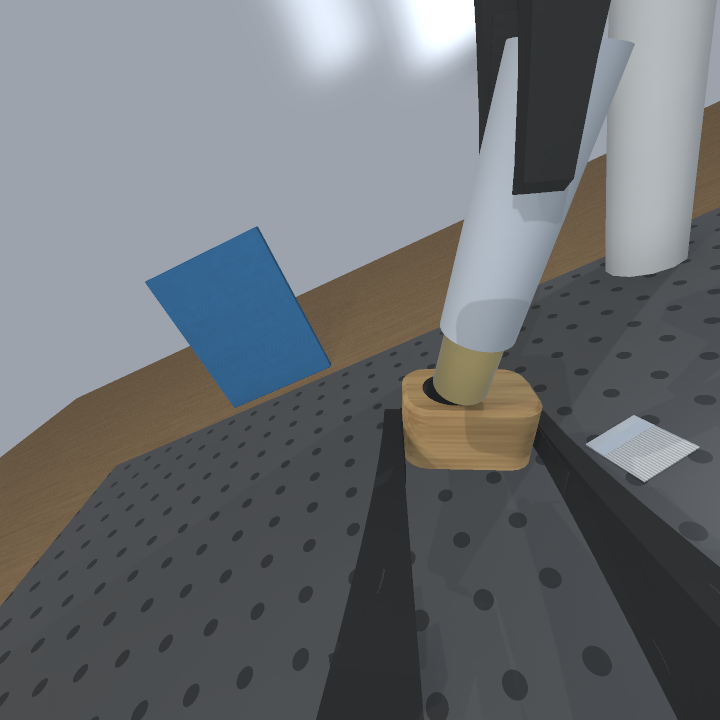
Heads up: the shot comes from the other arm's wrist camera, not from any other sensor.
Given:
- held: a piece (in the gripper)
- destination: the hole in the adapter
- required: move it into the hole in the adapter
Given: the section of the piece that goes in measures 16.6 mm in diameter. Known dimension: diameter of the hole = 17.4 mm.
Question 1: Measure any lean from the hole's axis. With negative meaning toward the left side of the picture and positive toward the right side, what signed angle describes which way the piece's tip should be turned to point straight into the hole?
+8°
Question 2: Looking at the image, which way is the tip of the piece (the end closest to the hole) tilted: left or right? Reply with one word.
left
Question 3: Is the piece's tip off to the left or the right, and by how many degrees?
The left, 8°
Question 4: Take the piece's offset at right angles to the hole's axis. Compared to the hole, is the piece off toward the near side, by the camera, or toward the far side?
Toward the near side, 5 mm.
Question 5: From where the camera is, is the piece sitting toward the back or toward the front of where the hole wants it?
front
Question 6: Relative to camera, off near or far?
Near
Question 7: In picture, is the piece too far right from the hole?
Yes
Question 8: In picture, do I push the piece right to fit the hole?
No
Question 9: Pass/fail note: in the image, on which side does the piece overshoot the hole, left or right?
Right
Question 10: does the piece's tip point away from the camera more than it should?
yes
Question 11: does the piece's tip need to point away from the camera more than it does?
no
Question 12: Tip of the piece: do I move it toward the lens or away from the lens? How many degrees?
Toward the lens, 8°
